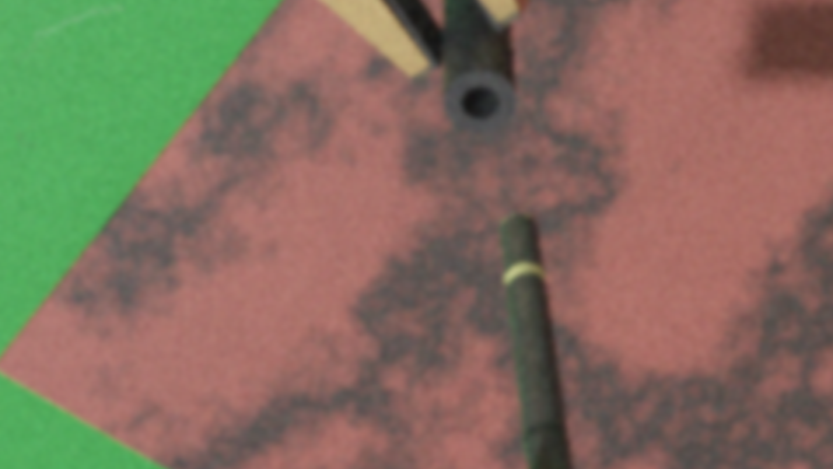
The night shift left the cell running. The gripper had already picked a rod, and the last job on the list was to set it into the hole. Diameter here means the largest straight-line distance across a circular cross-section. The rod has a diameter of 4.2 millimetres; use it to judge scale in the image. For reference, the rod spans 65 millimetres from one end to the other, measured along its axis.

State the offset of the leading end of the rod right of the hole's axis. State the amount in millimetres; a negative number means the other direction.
4
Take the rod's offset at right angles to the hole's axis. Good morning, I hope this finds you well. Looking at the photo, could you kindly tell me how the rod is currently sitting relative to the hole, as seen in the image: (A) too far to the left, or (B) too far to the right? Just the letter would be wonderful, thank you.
B
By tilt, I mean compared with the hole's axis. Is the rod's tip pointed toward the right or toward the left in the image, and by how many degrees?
Toward the left, 2°
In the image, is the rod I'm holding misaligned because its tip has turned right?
No
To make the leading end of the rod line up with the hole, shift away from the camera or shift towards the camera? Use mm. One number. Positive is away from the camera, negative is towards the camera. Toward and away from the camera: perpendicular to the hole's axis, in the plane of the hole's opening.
-5
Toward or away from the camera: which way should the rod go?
Toward the camera
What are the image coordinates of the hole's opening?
[480, 103]
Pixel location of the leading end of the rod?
[518, 227]
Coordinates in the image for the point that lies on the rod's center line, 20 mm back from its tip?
[534, 350]
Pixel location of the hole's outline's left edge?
[460, 104]
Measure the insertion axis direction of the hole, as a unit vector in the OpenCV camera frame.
[0.02, -0.61, 0.79]
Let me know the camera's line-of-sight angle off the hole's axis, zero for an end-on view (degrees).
33
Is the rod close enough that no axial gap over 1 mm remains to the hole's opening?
no
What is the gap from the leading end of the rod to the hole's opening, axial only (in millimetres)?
18
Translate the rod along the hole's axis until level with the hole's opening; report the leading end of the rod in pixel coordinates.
[513, 136]
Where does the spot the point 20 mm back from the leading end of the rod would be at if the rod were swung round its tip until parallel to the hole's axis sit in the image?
[526, 351]
